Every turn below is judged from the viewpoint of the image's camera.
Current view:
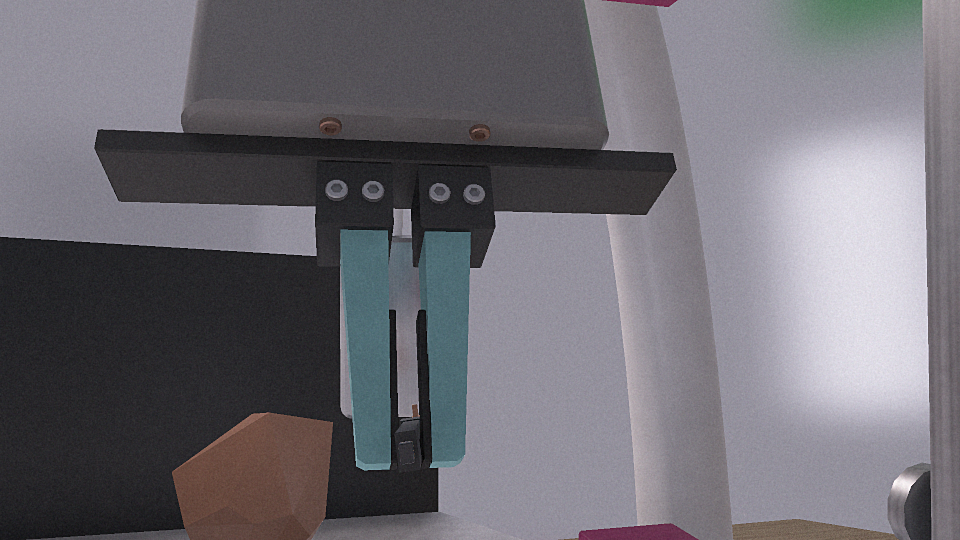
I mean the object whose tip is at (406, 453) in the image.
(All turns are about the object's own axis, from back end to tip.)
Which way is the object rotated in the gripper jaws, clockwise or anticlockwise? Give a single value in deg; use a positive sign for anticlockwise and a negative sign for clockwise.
+7

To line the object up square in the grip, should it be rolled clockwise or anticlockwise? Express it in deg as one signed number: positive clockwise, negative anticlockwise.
+7
